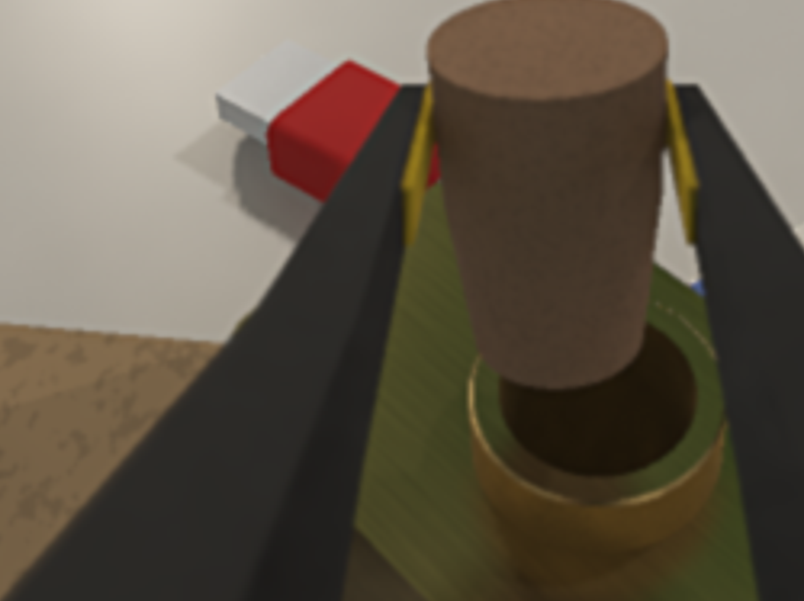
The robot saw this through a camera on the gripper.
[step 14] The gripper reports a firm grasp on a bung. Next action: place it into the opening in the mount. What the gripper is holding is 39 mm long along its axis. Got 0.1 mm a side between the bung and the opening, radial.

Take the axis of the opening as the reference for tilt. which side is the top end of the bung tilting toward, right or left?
left

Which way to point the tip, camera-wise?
Away from the camera.

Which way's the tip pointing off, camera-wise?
Toward the camera.

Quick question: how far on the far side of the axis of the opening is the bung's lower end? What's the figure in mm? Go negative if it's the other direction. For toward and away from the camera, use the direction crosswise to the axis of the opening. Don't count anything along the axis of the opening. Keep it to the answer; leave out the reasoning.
-4
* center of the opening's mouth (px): (597, 389)
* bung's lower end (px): (558, 332)
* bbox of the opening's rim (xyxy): [498, 310, 697, 476]
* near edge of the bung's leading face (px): (556, 388)
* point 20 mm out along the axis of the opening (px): (599, 283)
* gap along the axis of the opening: 16 mm
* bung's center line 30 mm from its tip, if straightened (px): (558, 150)
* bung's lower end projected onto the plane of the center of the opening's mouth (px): (559, 417)
